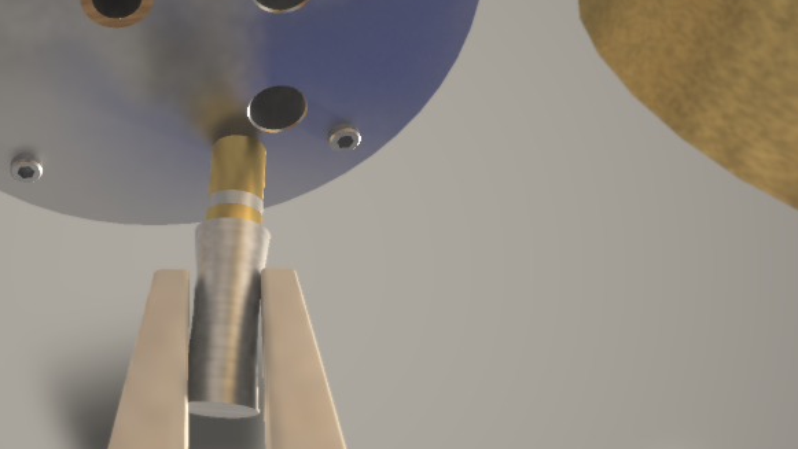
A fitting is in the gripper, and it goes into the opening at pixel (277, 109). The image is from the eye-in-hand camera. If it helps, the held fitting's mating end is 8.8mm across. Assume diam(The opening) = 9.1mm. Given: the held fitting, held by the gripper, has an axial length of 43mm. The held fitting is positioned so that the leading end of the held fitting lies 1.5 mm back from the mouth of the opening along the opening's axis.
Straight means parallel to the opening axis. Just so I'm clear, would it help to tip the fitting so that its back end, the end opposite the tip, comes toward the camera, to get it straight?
Yes
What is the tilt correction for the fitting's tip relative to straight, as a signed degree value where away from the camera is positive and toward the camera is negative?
+15°
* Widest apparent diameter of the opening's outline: 57 px
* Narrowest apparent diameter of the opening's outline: 43 px
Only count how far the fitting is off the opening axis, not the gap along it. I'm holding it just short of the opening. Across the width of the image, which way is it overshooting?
To the left.
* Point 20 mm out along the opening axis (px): (301, 198)
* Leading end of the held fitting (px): (239, 148)
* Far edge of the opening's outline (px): (281, 130)
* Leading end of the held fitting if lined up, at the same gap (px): (279, 115)
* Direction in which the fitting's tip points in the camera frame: [0.08, -0.93, 0.37]
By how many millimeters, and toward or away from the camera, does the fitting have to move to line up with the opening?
5.2 mm toward the camera.
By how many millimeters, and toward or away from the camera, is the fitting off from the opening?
5.2 mm away from the camera.
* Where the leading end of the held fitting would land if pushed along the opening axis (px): (238, 142)
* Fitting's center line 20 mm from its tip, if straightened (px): (257, 240)
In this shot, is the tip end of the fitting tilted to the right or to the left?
It's tilted to the right.
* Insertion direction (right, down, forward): [-0.12, -0.78, 0.62]
